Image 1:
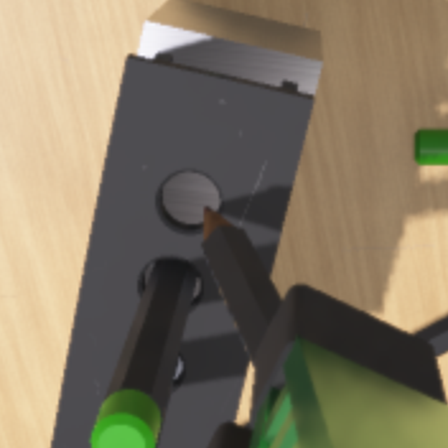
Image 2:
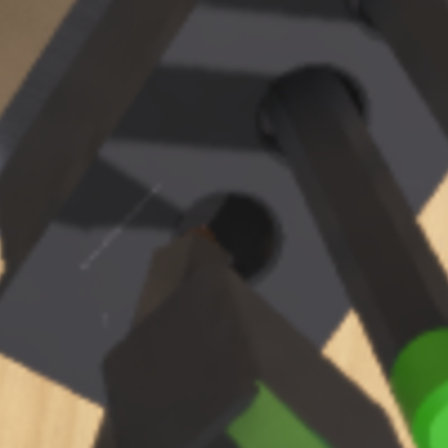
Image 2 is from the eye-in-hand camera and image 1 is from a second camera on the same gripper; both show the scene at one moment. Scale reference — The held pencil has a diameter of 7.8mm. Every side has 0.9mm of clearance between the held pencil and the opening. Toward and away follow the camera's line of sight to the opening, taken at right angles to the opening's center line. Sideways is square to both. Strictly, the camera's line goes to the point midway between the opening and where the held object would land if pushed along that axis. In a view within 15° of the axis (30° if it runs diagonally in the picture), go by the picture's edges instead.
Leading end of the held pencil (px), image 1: (206, 207)
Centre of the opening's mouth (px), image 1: (189, 202)
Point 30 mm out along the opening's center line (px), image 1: (170, 257)
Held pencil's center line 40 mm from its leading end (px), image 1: (258, 312)
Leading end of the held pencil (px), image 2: (202, 228)
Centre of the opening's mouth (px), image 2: (226, 243)
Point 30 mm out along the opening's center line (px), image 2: (278, 390)
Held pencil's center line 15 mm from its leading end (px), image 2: (193, 268)
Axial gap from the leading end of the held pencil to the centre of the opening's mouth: 0.3 mm
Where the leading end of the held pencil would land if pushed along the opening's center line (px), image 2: (202, 227)
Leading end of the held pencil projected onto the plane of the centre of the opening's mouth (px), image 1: (206, 207)
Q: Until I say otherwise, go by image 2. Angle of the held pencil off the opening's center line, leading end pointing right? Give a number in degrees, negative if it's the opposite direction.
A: 7
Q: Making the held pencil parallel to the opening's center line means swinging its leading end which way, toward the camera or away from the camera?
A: Toward
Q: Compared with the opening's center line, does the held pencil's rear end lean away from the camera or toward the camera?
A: Toward
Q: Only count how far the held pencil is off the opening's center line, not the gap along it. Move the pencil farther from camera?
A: Yes
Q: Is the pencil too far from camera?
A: No
